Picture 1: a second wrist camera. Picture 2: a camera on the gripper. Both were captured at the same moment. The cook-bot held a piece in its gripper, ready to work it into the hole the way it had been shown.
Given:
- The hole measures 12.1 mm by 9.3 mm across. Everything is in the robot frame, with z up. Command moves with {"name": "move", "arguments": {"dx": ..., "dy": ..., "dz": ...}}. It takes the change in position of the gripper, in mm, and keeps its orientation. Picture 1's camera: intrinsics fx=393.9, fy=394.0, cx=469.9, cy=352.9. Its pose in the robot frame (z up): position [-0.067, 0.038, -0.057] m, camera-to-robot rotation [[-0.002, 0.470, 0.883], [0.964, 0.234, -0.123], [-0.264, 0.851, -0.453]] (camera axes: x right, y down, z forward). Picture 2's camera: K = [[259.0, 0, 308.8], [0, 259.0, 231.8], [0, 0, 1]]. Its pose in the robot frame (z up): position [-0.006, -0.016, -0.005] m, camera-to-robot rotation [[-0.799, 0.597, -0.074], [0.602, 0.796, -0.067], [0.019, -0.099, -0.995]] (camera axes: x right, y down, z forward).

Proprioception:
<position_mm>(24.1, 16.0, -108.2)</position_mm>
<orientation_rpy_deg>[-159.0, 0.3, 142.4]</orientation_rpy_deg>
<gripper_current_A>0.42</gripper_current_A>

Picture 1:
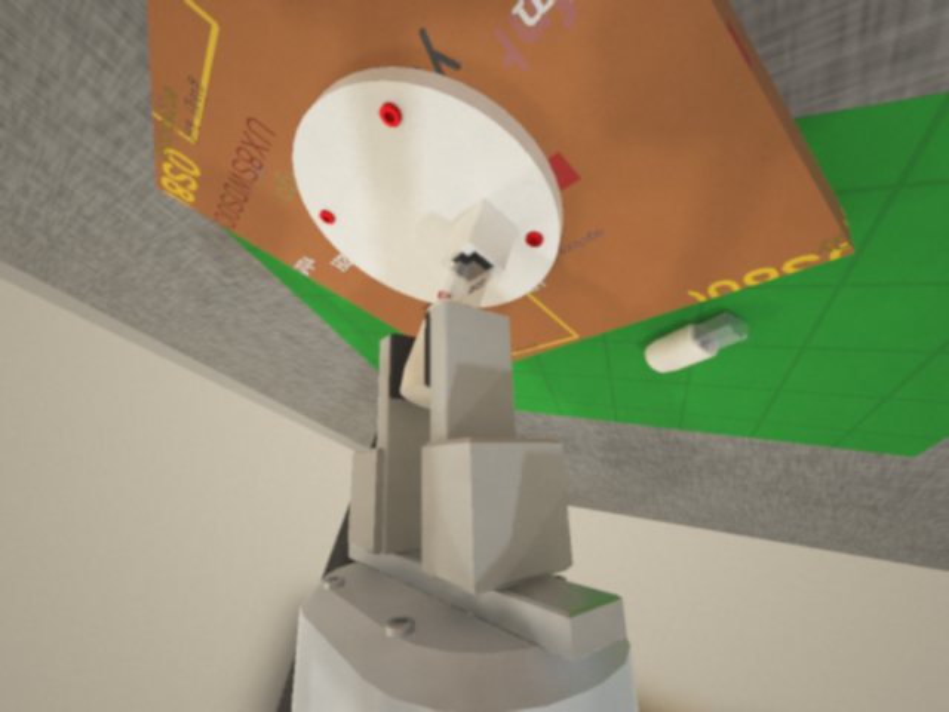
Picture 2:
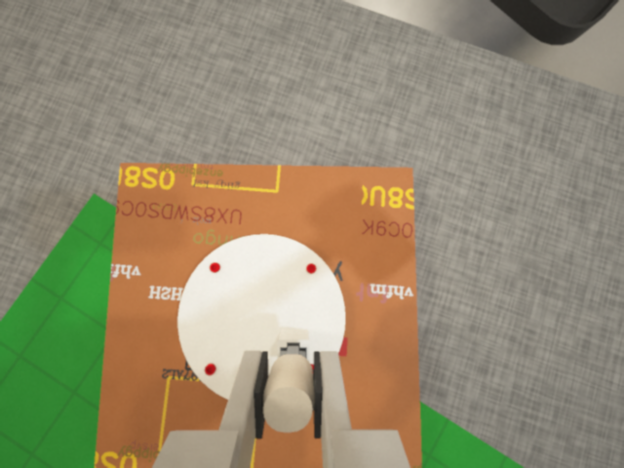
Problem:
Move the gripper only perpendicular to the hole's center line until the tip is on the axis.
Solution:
{"name": "move", "arguments": {"dx": -0.1, "dy": -0.2, "dz": 0.0}}
